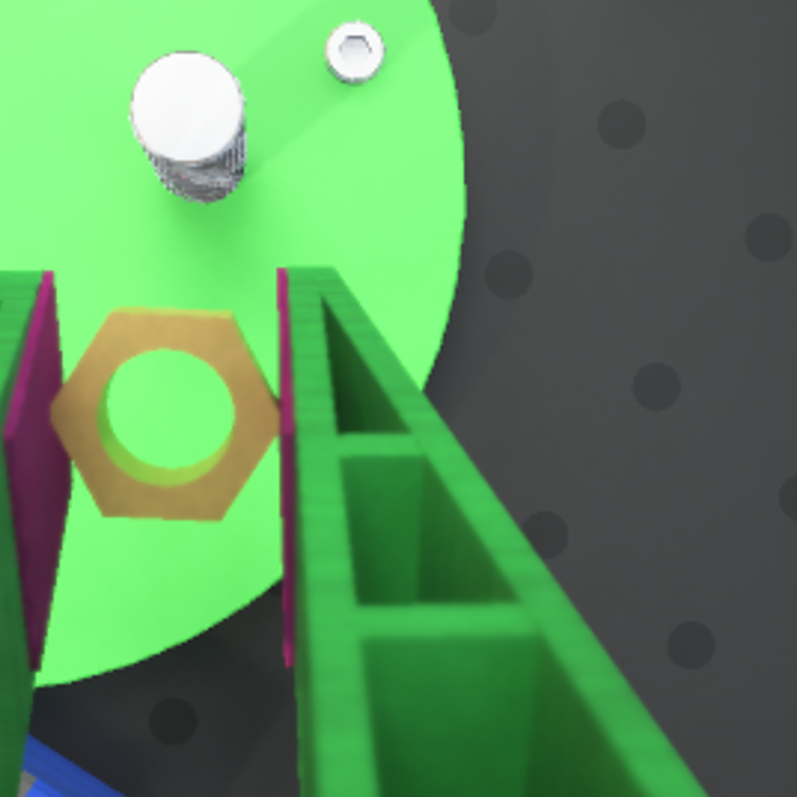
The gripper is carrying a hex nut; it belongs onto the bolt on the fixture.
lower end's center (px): [171, 404]
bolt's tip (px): [186, 106]
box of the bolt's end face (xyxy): [129, 49, 243, 163]
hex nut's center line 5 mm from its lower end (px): [167, 414]
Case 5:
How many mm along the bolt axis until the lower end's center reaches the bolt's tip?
Can't tell exactly from nearly end-on: about 0 to 6 mm. A look from the side would help.
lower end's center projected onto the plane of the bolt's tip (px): [173, 403]
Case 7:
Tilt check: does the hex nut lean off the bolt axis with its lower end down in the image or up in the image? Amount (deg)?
up, 5°
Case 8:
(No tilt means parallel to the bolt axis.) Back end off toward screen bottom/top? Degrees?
Toward screen bottom, 5°
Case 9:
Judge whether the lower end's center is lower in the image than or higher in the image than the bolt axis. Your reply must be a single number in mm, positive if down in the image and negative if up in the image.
20
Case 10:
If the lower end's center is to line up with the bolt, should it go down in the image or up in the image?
up
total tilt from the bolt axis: 5°
